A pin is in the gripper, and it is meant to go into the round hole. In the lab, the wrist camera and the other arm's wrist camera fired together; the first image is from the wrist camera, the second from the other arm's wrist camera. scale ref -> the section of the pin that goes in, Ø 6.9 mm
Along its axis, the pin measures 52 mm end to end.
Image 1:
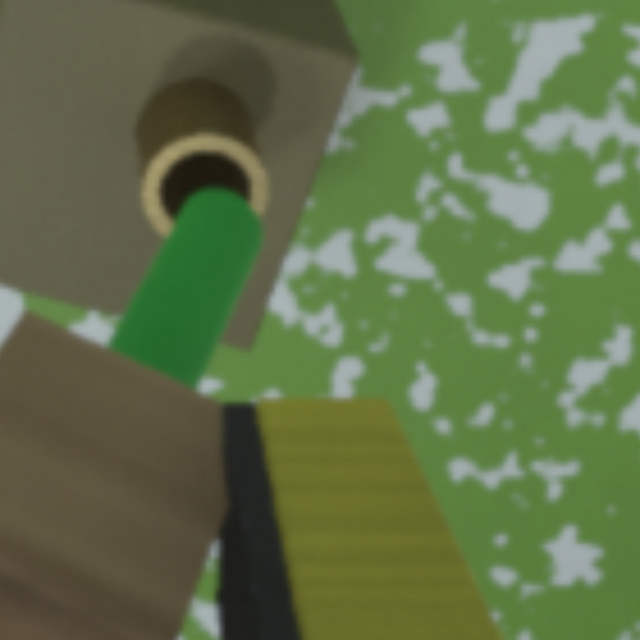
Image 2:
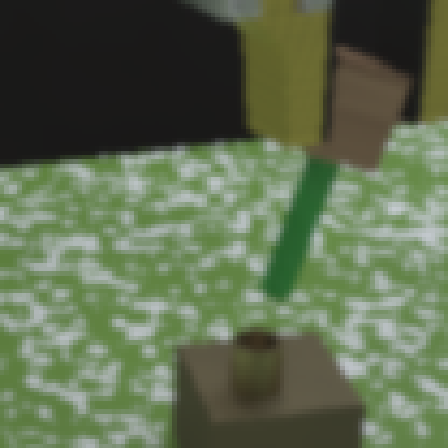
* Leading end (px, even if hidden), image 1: (224, 222)
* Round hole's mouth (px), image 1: (205, 192)
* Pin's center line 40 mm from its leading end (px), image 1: (62, 546)
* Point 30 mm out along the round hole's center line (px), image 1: (243, 402)
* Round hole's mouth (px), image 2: (258, 340)
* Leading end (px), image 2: (273, 295)
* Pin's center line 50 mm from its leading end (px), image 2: (359, 66)
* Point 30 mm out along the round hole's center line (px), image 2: (267, 210)
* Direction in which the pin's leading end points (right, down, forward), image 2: [-0.32, 0.92, 0.25]
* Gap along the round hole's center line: 12.8 mm
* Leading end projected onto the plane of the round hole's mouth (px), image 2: (269, 350)
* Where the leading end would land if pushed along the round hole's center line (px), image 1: (209, 147)
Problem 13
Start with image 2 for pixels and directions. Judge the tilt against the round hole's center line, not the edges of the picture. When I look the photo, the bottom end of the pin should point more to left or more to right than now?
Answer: right
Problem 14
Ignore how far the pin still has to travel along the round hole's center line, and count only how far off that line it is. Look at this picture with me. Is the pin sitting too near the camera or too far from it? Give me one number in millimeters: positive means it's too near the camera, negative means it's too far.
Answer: +3.7 mm
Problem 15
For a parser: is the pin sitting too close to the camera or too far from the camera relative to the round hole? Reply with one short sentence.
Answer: It is too close to the camera.
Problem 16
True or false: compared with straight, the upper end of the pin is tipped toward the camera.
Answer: False
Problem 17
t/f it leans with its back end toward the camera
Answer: false
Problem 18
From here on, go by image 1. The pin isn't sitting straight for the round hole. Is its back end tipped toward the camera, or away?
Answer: Toward
